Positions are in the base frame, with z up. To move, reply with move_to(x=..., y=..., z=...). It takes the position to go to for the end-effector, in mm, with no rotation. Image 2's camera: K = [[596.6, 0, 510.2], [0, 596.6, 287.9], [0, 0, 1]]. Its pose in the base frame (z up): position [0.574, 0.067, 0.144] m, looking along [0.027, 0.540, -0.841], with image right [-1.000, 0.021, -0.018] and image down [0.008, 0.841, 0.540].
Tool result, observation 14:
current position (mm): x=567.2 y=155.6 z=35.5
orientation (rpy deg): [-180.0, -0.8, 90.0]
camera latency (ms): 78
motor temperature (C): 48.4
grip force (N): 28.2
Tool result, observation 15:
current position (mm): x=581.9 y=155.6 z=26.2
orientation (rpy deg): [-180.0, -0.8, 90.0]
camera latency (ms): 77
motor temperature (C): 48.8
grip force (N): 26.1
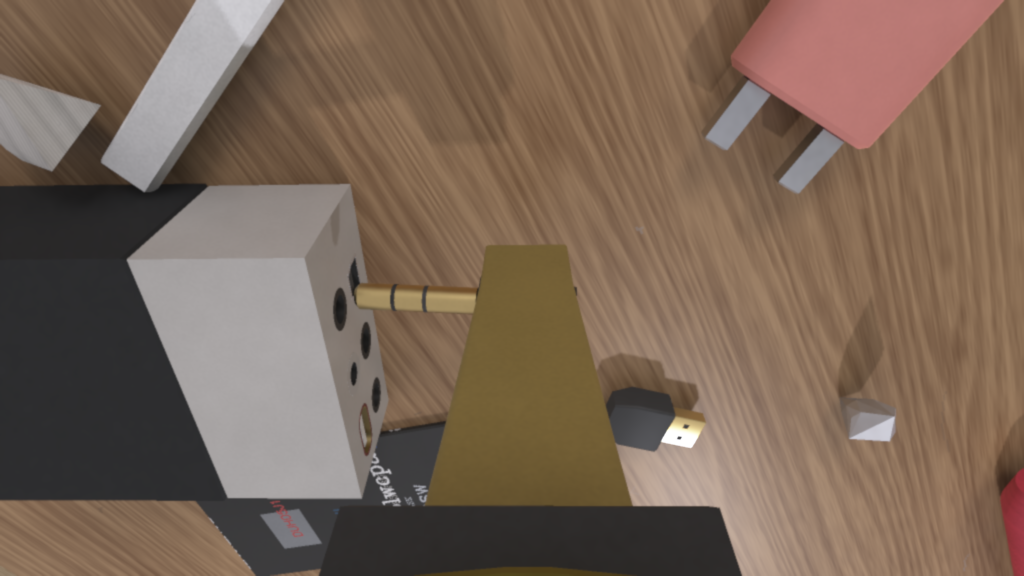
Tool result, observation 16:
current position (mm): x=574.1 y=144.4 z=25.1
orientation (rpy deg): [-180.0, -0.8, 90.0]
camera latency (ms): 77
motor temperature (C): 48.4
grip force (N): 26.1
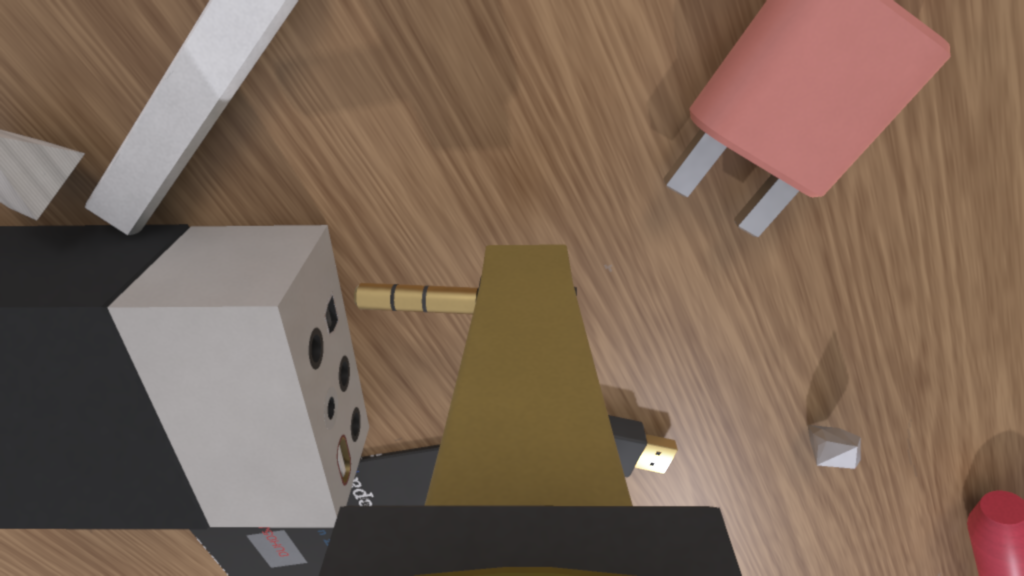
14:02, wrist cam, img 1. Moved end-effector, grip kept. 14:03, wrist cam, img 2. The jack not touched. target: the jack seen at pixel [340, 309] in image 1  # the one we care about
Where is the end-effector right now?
x=574.1 y=144.4 z=25.1
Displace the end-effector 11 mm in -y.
move_to(x=574.1, y=133.4, z=25.1)
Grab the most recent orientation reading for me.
[-180.0, -0.8, 90.0]
